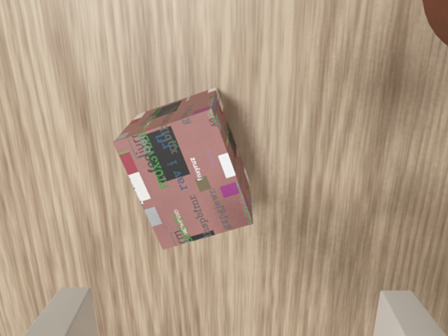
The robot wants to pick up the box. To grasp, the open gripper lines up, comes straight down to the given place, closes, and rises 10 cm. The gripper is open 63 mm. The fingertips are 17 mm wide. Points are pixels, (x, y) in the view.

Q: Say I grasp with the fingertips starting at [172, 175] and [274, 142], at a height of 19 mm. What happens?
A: A finger hits the box on the way in.
